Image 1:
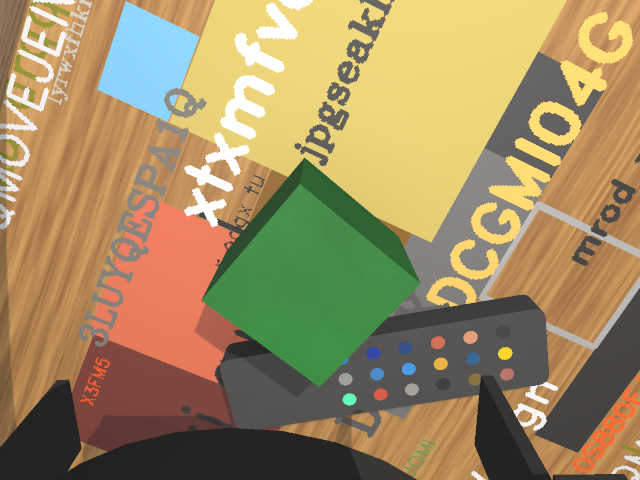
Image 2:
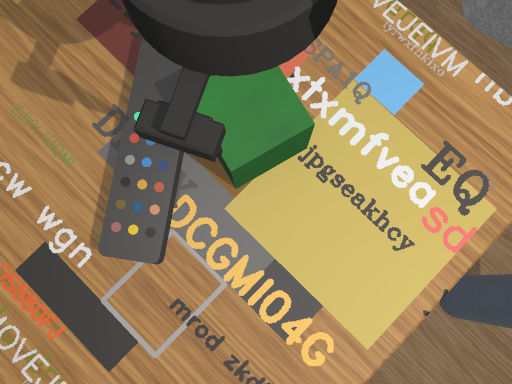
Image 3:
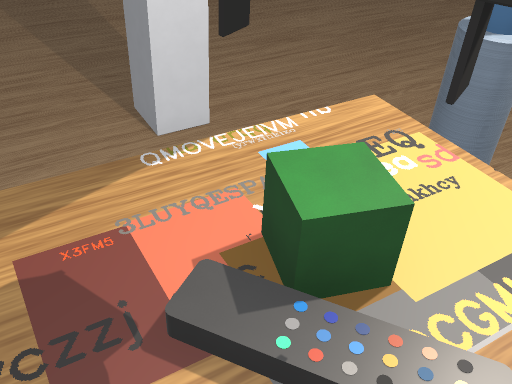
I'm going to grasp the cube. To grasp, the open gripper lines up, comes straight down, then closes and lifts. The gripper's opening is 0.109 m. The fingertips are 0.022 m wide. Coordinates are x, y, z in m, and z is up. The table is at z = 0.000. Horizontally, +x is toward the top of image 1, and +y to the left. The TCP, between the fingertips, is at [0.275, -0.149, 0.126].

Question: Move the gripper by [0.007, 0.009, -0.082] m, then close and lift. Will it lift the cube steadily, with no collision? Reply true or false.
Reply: false

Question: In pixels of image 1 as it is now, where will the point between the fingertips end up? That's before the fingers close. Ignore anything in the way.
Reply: [270, 275]
